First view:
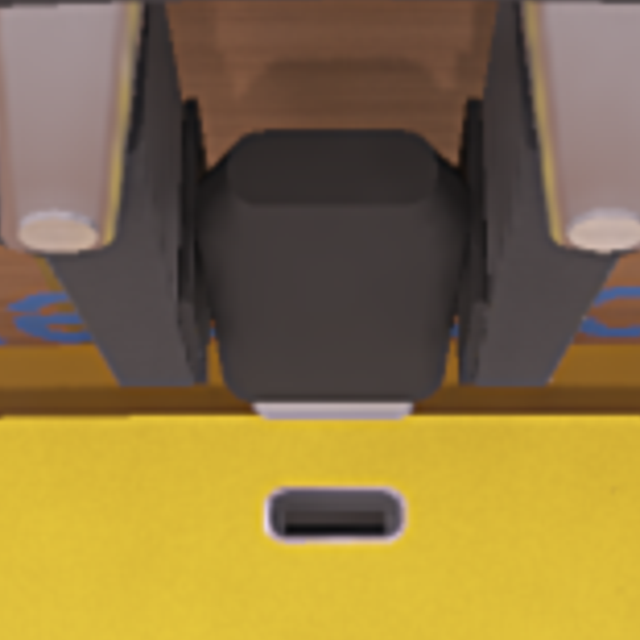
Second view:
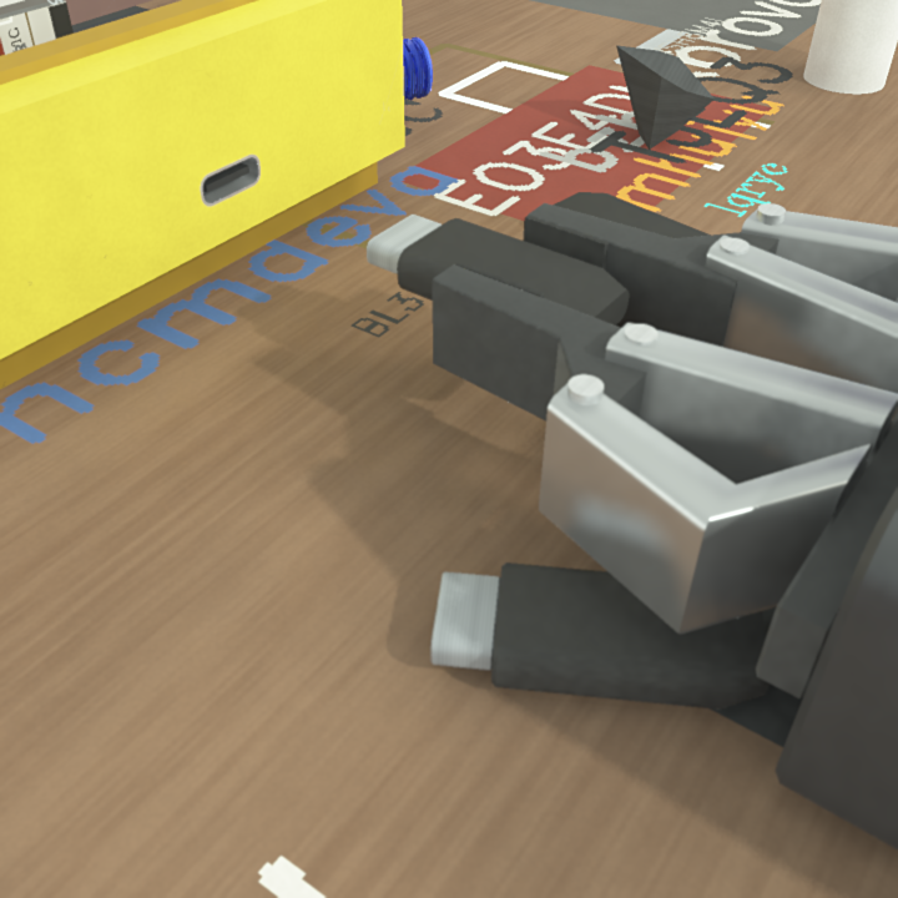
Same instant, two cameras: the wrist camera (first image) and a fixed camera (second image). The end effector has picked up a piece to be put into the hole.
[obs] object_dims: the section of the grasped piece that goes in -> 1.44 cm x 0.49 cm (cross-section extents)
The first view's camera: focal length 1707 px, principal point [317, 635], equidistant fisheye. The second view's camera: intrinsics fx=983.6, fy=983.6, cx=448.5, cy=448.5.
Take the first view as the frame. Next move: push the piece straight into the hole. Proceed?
Yes. It's lined up and straight, so push it straight in.

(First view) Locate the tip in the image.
[333, 394]

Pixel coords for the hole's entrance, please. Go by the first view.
[335, 514]

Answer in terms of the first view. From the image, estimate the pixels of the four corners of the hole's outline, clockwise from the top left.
[268, 491], [401, 491], [402, 538], [268, 538]

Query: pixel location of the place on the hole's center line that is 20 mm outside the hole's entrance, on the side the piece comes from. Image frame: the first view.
[335, 460]

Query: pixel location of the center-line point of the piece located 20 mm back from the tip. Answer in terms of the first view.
[333, 308]

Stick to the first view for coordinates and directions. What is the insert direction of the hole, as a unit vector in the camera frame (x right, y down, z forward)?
[0.01, 0.20, 0.98]

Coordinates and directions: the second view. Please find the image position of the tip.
[391, 238]

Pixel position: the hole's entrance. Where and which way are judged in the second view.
[231, 180]

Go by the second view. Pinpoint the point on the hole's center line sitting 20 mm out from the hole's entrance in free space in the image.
[306, 208]

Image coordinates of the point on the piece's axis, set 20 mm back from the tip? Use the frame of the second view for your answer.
[483, 272]

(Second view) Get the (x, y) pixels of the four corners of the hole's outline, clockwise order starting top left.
[200, 180], [256, 154], [259, 180], [205, 206]

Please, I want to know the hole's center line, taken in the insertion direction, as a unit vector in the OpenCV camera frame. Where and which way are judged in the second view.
[-0.81, -0.39, 0.45]

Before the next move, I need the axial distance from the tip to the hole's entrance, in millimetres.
40

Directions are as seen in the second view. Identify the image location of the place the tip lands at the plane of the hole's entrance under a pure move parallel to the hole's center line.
[231, 179]

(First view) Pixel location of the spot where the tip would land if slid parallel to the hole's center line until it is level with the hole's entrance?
[334, 516]
